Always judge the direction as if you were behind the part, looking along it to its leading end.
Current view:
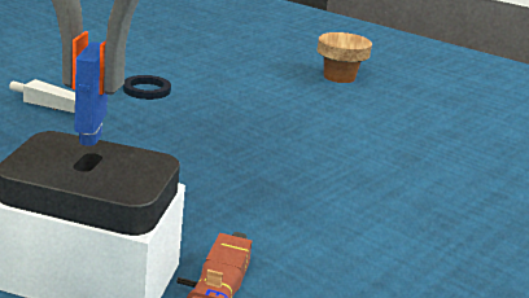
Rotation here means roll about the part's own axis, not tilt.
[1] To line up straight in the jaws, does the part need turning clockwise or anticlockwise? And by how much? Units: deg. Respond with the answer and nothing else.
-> Clockwise, 9°
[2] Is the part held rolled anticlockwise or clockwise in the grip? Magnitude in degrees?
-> Anticlockwise, 9°
